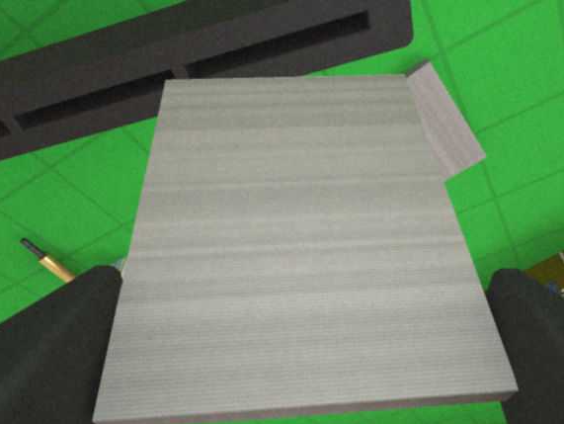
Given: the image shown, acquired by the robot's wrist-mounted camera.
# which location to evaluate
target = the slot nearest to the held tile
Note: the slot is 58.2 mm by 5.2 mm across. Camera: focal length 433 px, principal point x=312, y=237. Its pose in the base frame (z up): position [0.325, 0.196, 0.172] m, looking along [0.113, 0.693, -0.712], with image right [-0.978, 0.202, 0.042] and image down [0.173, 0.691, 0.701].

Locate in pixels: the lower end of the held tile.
x=287, y=85

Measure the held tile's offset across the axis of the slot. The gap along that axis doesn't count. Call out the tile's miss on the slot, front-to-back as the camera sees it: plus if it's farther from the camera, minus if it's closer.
-3.5 mm

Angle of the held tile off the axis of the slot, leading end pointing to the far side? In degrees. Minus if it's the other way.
-8

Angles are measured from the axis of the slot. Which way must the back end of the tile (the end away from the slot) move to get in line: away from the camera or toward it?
Toward it

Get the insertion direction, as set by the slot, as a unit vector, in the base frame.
[0.00, 0.00, -1.00]

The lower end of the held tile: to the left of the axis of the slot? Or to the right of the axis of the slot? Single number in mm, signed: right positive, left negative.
3.7

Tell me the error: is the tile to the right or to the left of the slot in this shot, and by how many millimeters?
To the right, 3.7 millimeters

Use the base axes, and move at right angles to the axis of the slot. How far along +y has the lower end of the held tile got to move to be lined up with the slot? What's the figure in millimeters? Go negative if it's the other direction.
2.3

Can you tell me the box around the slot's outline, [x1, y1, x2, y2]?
[183, 11, 370, 81]

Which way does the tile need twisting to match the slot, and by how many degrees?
Counterclockwise, 16°

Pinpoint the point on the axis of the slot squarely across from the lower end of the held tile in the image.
x=272, y=97

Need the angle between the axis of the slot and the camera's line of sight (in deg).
21°

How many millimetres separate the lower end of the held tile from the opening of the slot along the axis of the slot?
32.2 mm

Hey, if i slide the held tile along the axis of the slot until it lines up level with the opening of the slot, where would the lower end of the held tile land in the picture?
x=287, y=36

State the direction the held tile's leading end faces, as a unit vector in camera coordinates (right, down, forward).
[-0.08, -0.80, 0.60]

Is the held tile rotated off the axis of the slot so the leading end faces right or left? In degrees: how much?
left, 3°

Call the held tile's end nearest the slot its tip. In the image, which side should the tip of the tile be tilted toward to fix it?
Right

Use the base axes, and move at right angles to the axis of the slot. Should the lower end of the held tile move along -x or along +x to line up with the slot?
+x

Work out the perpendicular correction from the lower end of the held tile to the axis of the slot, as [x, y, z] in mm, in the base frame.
[4.5, 2.3, 0.0]

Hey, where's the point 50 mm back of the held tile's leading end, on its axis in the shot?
x=300, y=250

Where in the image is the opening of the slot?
x=274, y=47
